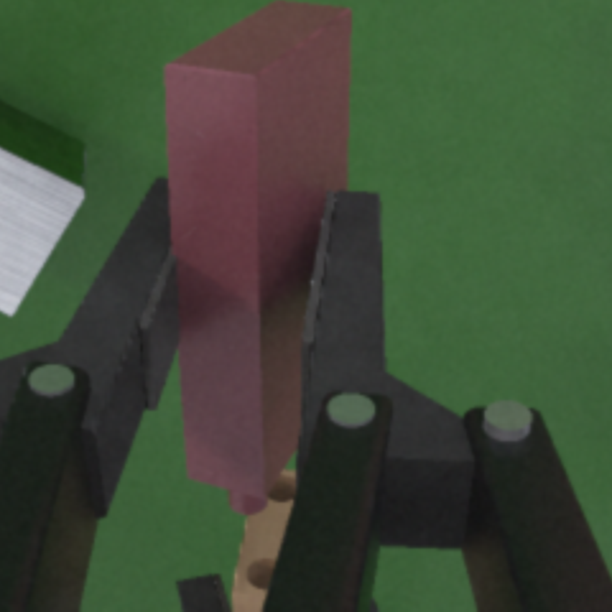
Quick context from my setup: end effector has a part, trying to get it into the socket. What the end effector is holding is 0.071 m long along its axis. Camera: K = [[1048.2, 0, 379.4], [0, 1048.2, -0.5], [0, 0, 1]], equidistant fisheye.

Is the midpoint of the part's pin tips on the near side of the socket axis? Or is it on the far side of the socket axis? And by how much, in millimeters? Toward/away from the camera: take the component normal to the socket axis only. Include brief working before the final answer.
Tip at x=272, y=468, socket at x=274, y=529
Gap along the axis ≈ 13.0 mm
Pushed straight in, it lands at x=273, y=520
Its miss has a component of 9.4 px to the far side
Scale that way ≈ 4.59 px/mm
Offset = 9.4 / 4.59 = 2.0 mm
So: Far side, 2.0 mm
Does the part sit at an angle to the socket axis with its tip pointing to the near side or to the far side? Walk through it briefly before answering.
If it were straight, the part would be seen about 42° from end-on
It's seen about 50° from end-on
Its tail end leans 50 - 42 = 8° to the far side, so its tip points to the near side
So: Near side
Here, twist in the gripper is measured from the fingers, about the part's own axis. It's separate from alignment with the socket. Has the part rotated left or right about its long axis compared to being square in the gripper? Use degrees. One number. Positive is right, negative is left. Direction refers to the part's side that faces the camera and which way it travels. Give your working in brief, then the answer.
Across its tip, its midline runs from x=255, y=464 to x=289, y=472
Square in the fingers, that would run from x=254, y=467 to x=290, y=470
So it's rolled about 15° left
So: -15
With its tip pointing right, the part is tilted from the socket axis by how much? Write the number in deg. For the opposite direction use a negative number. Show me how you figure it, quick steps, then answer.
Tip at x=272, y=468
50 mm back along its center line: x=267, y=180
If it were straight, that would be at x=265, y=205
The difference has a component of 1.8 px right
At about 7.62 px/mm, that's 1.8 / 7.62 = 0.2 mm
Its tail end leans asin(0.2 / 50) = 0° that way
So: 0
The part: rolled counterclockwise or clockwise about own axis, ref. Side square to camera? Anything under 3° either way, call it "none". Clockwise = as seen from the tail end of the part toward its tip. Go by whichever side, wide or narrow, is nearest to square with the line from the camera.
Clockwise
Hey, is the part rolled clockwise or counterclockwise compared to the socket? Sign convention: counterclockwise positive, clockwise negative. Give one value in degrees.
-14
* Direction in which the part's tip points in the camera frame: [-0.03, 0.97, 0.25]
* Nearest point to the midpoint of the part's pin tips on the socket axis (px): x=272, y=478
